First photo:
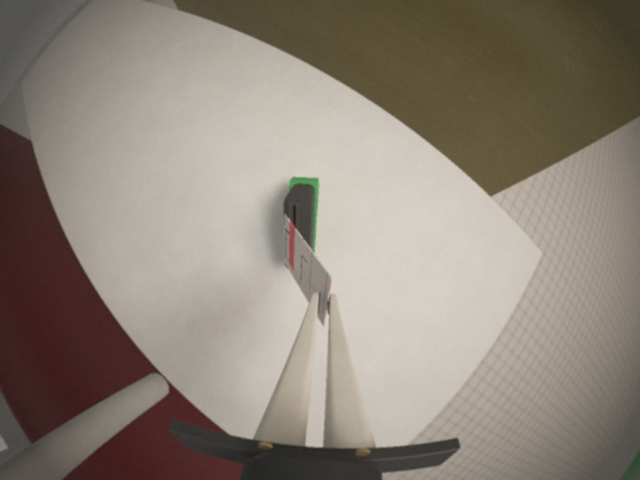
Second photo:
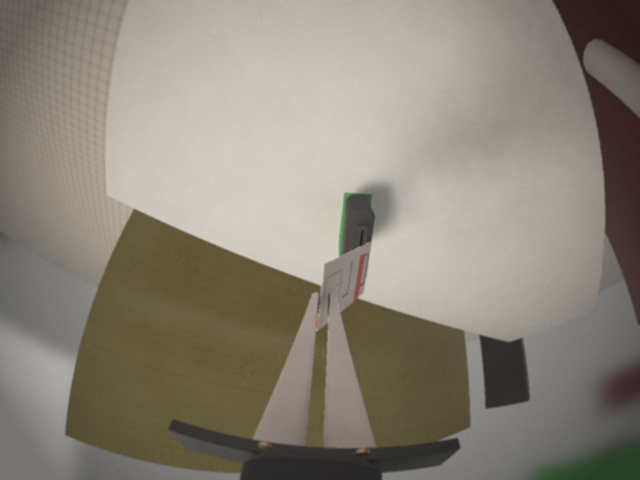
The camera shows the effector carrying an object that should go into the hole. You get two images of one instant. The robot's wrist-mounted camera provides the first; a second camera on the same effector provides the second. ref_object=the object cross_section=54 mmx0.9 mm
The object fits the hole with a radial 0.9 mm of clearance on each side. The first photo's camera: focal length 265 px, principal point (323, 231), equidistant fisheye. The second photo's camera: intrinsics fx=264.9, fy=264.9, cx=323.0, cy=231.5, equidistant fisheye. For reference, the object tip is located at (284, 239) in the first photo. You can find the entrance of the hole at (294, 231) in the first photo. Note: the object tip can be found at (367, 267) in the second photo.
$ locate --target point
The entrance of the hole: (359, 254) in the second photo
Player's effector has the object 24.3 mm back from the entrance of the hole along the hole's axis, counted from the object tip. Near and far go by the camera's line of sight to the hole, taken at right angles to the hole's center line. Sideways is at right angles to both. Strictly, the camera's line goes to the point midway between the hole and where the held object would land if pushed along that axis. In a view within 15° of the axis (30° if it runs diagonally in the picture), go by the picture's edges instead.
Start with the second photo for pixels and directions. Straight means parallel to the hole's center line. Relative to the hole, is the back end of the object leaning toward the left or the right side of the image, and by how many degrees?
Toward the left side, 26 degrees
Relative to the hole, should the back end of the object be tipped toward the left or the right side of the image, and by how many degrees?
Toward the right side, 26 degrees
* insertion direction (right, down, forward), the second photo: [0.04, -0.39, 0.92]
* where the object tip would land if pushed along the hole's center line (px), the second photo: (365, 256)
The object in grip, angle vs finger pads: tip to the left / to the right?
right
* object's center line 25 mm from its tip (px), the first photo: (294, 255)
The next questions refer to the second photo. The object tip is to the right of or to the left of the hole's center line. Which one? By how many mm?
5.1 mm right
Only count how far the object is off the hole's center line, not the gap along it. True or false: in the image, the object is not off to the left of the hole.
True
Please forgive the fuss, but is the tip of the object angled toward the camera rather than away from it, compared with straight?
No
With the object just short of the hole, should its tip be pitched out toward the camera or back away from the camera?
Out toward the camera
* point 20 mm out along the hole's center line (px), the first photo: (291, 239)
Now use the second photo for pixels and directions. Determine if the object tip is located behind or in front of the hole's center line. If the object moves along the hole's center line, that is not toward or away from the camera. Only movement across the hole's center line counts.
behind
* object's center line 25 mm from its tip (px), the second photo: (356, 275)
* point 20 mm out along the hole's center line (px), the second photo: (361, 264)
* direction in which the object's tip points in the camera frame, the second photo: [0.53, -0.15, 0.84]
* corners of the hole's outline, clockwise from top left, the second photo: (361, 230), (364, 230), (358, 276), (355, 276)
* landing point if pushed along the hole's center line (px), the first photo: (288, 229)
